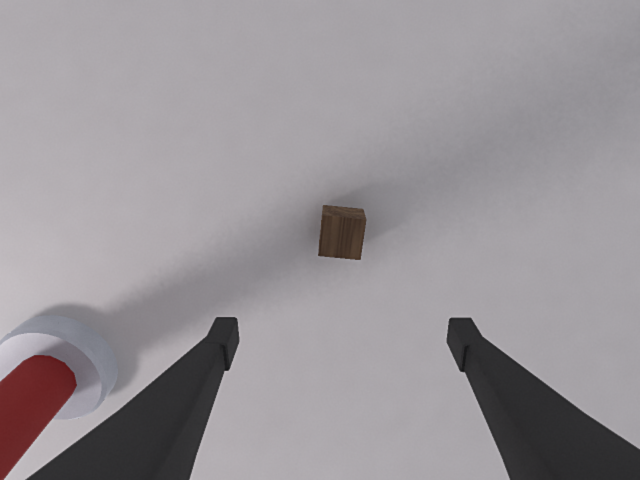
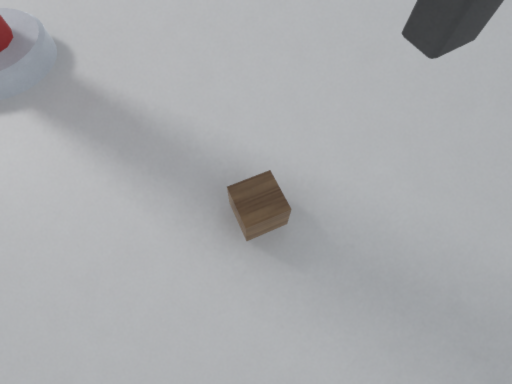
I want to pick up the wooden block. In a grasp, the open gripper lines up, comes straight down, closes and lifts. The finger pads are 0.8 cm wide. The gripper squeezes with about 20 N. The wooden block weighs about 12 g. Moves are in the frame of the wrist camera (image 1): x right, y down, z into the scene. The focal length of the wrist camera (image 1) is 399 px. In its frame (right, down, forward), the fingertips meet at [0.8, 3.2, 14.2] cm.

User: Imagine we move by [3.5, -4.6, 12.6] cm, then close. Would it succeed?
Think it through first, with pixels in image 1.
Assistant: Open fingertips: [328, 219] and [439, 218]
Their height above the table: 1.2 cm
Way in: a finger hits the wooden block at [327, 217].
Answer: No

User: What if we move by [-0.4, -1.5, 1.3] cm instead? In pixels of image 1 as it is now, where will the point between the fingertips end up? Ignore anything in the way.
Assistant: [329, 282]

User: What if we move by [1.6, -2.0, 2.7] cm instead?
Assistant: [375, 268]

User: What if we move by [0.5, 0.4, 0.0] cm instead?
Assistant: [356, 342]

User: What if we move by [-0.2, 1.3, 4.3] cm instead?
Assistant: [332, 337]
